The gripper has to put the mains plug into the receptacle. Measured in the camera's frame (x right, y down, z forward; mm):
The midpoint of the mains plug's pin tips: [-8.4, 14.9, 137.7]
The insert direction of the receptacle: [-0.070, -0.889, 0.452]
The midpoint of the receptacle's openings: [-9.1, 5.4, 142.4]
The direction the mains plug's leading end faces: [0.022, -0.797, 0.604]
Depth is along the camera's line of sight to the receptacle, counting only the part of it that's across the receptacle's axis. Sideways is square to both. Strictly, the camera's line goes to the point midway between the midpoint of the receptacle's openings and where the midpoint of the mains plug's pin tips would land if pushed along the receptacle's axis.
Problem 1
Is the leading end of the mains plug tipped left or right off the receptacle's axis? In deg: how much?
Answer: Right, 5.6°
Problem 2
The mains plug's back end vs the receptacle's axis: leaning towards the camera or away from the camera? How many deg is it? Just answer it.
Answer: Towards, 10.0°
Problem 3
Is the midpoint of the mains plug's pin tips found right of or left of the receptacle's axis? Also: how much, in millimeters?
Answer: 0.0 mm
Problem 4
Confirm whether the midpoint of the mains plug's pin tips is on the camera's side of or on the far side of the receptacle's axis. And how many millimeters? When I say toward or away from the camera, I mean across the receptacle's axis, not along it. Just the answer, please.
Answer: Far side, 0.1 mm
